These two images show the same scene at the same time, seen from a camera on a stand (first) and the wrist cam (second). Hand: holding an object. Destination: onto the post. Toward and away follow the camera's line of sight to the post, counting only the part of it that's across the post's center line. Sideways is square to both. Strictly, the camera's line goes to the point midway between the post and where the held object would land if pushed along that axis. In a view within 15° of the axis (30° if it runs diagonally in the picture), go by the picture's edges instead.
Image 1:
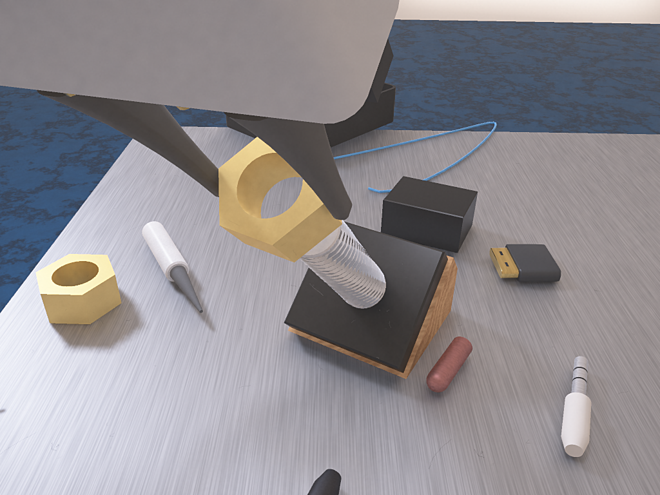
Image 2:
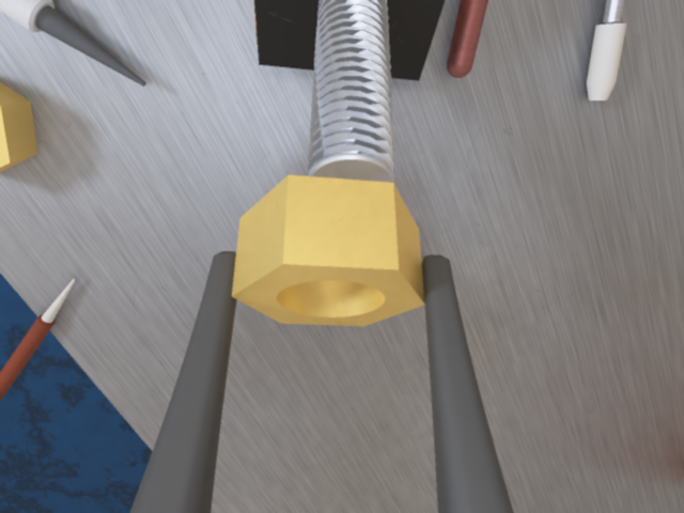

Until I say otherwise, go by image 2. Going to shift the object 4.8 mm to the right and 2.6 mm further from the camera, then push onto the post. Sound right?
No. Tilt the object's back end 2° nearer to the camera, pivoting on its leading end. Then make that move, and guide it straight on.
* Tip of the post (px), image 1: [312, 229]
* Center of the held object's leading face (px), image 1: [290, 207]
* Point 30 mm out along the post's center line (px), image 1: [282, 196]
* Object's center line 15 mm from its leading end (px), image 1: [275, 191]
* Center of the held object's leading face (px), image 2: [331, 222]
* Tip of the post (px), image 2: [351, 185]
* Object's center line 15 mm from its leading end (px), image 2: [331, 278]
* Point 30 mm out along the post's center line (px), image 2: [350, 289]
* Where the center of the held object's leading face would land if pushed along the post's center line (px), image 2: [332, 179]
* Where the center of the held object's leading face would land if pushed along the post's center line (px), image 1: [303, 220]

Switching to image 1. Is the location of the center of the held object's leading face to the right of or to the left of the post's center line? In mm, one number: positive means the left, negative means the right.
0.4

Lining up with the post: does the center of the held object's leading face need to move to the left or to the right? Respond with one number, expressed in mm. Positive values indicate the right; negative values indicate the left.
0.4
